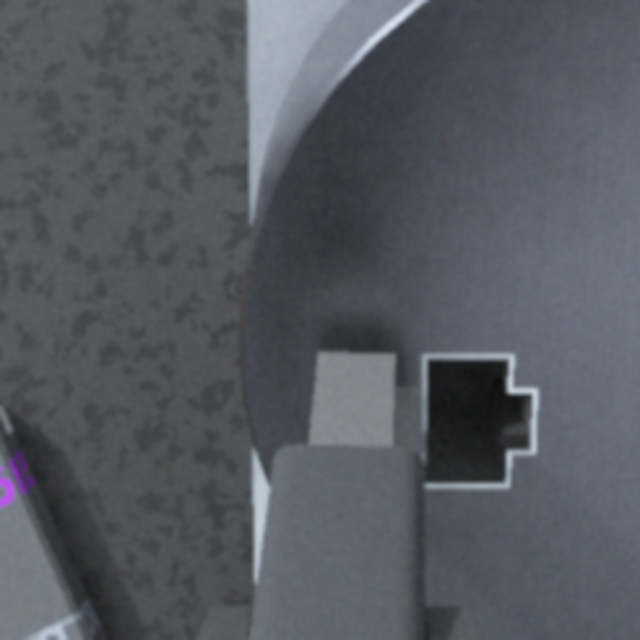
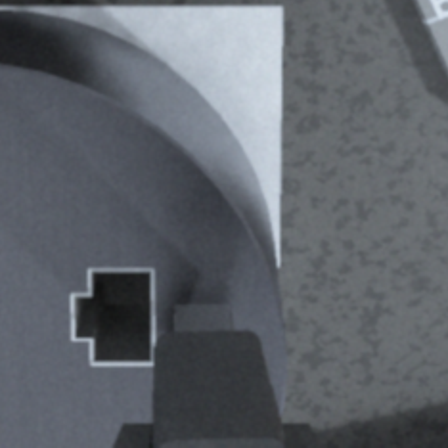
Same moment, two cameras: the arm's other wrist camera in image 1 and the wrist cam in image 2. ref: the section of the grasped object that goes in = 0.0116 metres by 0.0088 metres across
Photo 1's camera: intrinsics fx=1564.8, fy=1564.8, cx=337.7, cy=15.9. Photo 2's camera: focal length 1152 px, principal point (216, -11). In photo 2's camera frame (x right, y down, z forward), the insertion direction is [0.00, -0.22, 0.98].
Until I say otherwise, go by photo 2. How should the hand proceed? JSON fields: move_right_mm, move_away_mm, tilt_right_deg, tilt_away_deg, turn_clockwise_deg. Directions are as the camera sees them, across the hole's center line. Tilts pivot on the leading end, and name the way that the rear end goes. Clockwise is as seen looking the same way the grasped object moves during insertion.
{"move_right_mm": -10.2, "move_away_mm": -1.9, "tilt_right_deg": -2, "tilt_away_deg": 10, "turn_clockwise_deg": 0}
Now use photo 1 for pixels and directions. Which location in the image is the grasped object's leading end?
(356, 407)
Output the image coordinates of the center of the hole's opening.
(467, 421)
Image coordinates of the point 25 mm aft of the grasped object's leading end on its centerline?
(343, 616)
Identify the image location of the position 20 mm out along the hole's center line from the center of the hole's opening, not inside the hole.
(487, 543)
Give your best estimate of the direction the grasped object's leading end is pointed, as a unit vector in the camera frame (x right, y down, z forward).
[0.05, -0.38, 0.92]
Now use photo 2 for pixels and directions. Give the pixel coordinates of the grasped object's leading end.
(202, 350)
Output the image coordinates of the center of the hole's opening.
(122, 317)
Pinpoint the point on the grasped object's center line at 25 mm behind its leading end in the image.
(212, 442)
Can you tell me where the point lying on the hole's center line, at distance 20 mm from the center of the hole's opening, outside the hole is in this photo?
(106, 410)
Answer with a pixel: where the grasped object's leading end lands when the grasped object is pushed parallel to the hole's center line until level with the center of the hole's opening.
(203, 338)
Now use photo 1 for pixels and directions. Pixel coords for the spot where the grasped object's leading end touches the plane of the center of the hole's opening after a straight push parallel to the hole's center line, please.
(356, 392)
